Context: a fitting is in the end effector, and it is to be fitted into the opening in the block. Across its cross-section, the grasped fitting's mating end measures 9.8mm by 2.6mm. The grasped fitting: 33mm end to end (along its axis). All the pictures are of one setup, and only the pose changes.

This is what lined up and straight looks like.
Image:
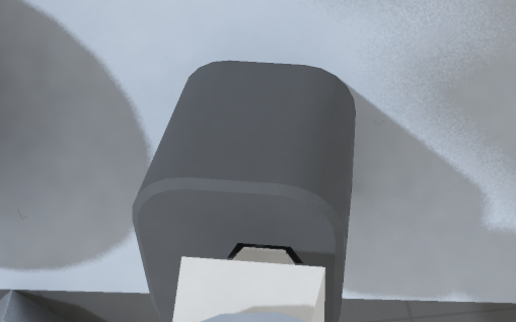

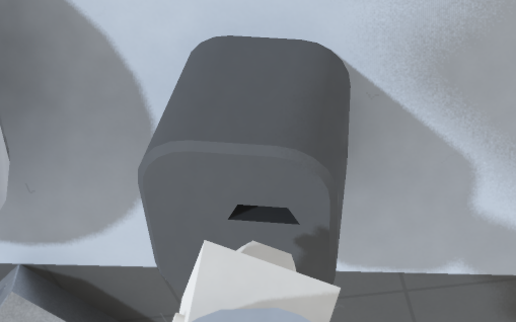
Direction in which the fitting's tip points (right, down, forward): [0.13, -0.66, 0.74]

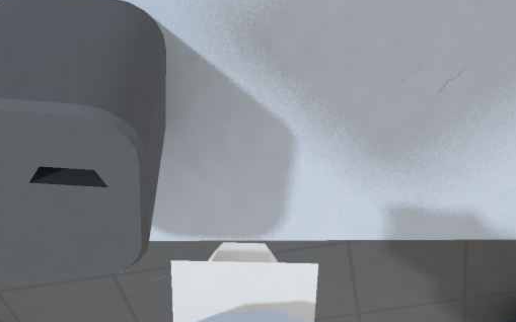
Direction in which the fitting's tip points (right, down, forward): [-0.08, -0.72, 0.69]

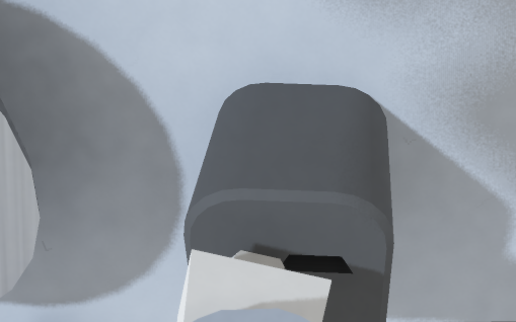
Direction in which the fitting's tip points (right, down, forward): [0.03, -0.60, 0.80]
